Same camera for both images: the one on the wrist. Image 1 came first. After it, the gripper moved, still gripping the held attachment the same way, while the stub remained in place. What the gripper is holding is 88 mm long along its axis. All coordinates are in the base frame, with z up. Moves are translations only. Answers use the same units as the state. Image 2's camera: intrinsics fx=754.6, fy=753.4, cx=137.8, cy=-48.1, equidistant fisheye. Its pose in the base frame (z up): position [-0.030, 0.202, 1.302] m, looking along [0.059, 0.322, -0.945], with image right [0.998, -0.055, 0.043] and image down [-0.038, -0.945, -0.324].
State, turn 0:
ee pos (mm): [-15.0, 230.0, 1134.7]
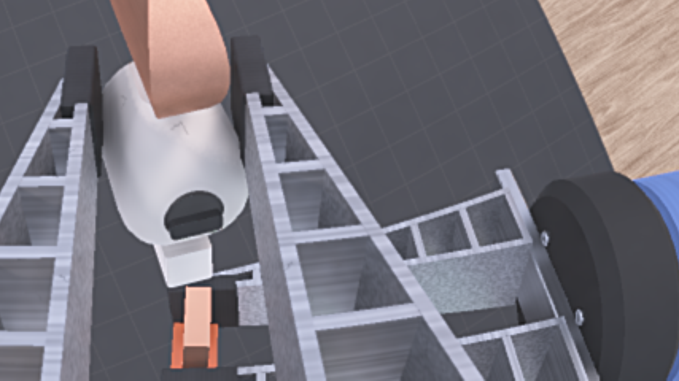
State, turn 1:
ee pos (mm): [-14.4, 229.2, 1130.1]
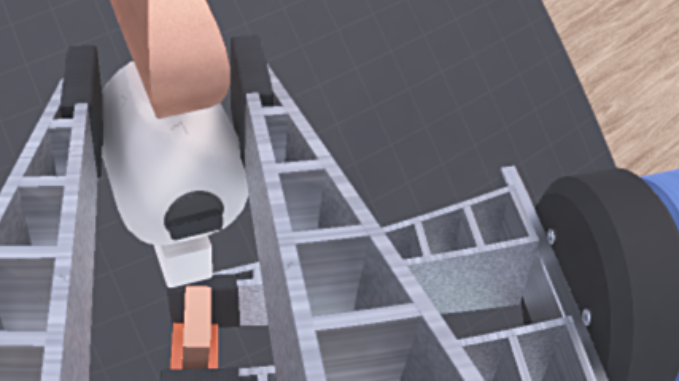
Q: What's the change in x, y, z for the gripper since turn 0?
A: [0.6, -0.8, -4.6]
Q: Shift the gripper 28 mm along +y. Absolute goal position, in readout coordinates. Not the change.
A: [-14.4, 257.2, 1130.1]
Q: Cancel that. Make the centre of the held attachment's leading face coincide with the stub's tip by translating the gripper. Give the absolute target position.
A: [-7.9, 206.6, 1111.3]
